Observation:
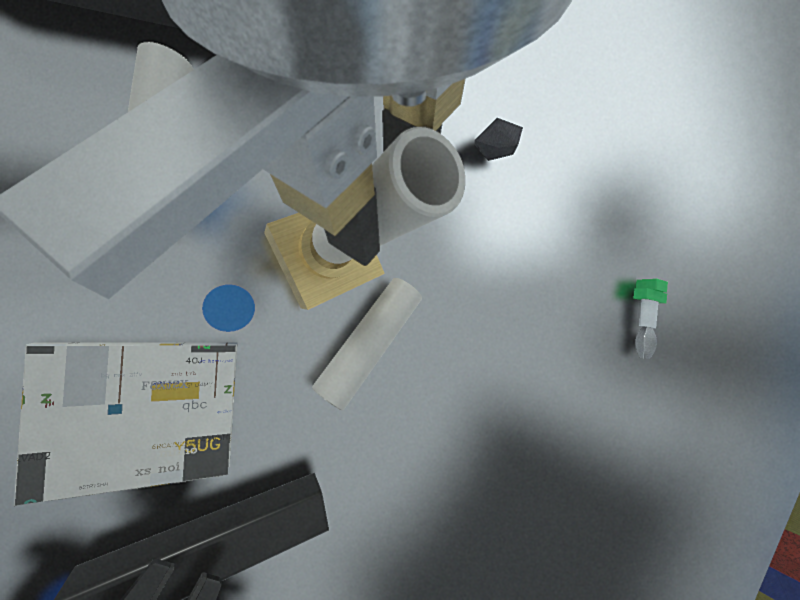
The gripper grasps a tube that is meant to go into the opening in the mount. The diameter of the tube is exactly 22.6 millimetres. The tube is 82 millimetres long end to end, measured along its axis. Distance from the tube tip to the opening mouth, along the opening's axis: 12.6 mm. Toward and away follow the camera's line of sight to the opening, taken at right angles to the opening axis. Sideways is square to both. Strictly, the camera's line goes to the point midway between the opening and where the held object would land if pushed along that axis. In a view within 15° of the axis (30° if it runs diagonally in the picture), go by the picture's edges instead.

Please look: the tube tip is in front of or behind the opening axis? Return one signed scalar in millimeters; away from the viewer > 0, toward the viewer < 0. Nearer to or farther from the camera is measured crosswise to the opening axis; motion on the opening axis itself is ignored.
-0.4
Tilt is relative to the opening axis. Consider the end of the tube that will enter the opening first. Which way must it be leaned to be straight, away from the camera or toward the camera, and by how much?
Away from the camera, 4°
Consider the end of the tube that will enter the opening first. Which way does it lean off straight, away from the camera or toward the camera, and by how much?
Toward the camera, 4°
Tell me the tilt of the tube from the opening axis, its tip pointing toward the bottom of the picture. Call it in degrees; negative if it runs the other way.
+1
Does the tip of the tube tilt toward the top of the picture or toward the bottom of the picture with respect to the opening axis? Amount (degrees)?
Down, 1°
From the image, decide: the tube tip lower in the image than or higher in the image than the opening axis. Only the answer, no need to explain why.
Higher
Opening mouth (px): [332, 246]
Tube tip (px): [336, 239]
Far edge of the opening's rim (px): [350, 235]
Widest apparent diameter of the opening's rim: 46 px
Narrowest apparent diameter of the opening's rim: 43 px
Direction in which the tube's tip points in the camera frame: [-0.44, 0.05, 0.89]
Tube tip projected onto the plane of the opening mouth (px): [330, 243]
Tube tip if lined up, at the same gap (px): [339, 242]
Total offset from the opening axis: 2.0 mm
